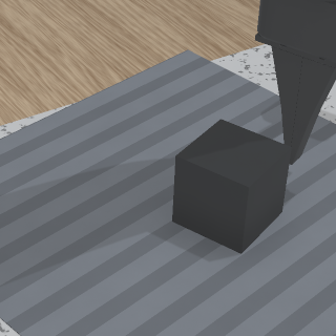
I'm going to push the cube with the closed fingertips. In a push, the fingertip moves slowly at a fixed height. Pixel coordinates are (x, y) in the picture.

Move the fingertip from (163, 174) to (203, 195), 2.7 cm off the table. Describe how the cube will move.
It slides, and turns counterclockwise by about 15° (seen from above).
